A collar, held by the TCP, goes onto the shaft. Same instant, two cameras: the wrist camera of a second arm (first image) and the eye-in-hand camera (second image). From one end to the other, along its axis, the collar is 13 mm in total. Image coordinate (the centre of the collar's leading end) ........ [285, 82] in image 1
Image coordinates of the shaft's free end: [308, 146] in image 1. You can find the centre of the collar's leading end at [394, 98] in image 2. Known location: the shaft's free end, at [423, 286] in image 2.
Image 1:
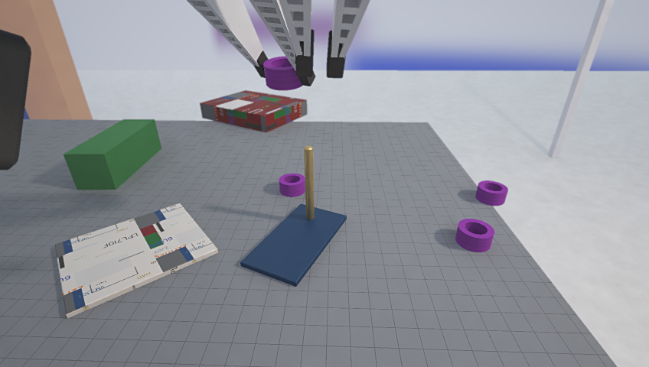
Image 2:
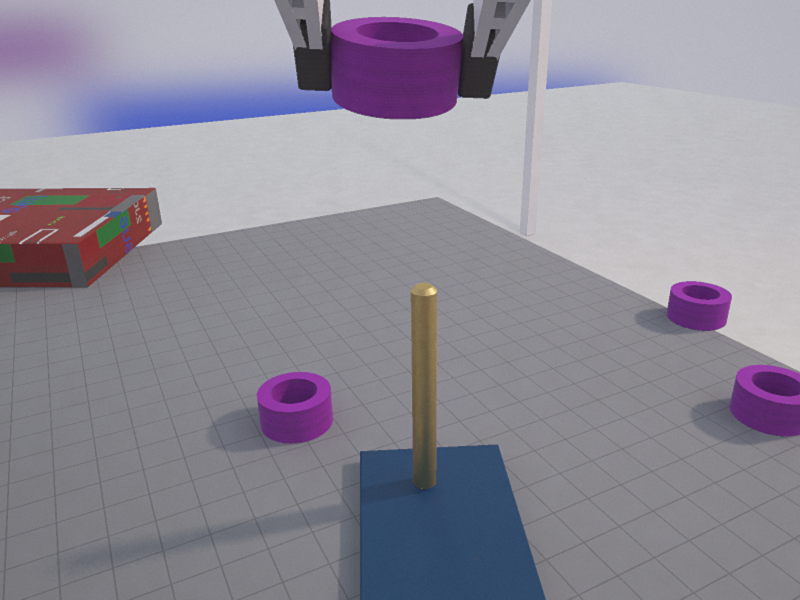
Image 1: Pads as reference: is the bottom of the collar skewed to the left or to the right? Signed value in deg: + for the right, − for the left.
0.0

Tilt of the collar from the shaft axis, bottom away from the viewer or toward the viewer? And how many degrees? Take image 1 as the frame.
10.3 degrees away

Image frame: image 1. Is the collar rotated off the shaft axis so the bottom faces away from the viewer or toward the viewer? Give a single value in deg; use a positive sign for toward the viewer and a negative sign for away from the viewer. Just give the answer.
-10.3

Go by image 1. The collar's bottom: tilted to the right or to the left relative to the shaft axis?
Right

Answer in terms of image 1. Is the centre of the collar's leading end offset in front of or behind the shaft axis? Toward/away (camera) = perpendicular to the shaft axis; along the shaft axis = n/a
In front

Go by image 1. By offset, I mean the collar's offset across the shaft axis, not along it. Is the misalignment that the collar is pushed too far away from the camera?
No
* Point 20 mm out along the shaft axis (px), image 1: [307, 120]
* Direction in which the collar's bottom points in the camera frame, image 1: [0.03, 0.78, 0.62]
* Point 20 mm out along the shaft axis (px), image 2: [423, 211]
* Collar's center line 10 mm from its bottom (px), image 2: [396, 47]
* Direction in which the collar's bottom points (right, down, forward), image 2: [-0.05, 0.82, 0.57]
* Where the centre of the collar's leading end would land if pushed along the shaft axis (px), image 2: [399, 313]
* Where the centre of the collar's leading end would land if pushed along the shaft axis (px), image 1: [289, 152]
